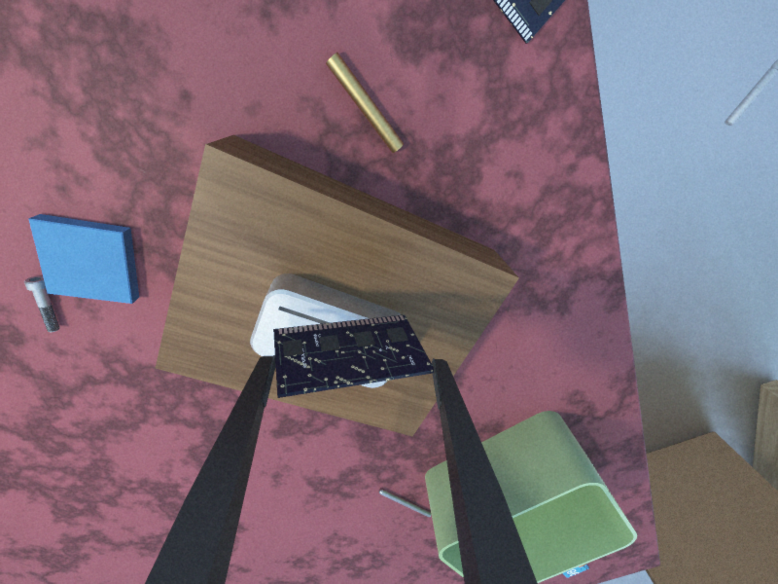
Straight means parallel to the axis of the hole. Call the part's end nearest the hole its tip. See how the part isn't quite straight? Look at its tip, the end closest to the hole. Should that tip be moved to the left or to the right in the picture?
Right

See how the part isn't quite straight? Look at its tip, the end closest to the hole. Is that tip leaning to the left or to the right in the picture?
Left

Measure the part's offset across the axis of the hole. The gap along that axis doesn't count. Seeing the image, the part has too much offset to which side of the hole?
The right

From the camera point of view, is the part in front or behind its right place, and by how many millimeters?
In front, 9.6 mm

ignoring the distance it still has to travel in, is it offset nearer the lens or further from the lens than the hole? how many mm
nearer the lens, 9.6 mm

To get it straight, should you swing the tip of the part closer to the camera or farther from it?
farther

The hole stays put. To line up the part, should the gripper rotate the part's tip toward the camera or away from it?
Rotate the tip 4.0° away from the camera.

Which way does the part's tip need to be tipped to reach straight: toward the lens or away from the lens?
Away from the lens, by 4.0°.

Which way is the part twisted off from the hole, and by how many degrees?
Counterclockwise, 20.7°

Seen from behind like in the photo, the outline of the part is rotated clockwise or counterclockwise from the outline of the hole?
counterclockwise
